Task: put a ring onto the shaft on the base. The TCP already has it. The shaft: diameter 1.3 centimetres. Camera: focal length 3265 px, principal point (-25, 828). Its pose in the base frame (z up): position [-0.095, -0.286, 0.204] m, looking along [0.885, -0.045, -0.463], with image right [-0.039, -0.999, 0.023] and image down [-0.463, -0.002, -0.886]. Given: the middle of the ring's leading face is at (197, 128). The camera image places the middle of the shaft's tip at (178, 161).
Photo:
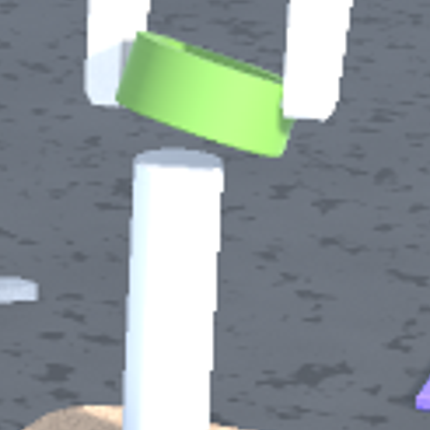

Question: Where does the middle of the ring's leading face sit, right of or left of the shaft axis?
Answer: Right
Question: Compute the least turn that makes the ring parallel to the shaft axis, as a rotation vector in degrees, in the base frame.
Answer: [-17, -8, 0]
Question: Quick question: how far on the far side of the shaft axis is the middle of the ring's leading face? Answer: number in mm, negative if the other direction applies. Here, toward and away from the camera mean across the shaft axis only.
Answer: 3
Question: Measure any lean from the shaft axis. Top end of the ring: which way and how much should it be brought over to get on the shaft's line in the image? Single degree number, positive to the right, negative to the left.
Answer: -16.2°
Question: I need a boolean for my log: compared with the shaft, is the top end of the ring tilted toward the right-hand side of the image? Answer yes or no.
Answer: yes
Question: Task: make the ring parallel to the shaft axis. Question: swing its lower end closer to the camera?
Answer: No
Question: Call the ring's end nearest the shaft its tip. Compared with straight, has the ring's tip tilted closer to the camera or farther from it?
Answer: Closer to the camera.
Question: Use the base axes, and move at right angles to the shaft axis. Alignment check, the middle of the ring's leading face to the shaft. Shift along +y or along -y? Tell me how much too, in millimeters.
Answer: +y, 3 mm
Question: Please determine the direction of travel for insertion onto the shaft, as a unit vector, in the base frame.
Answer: [0.00, 0.00, -1.00]
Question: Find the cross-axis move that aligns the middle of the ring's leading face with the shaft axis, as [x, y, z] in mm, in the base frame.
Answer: [-2.3, 2.8, 0.0]
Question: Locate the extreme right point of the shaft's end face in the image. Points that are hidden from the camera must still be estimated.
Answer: (222, 163)
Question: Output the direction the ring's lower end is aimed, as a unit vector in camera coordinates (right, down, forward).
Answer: [-0.31, 0.90, 0.30]
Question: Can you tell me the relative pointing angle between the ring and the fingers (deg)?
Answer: 15.5°
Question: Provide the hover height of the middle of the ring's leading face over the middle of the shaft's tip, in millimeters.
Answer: 4 mm
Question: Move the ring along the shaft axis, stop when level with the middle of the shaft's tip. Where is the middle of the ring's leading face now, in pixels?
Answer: (196, 156)
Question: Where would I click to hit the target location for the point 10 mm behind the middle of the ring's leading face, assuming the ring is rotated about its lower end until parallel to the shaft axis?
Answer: (201, 60)
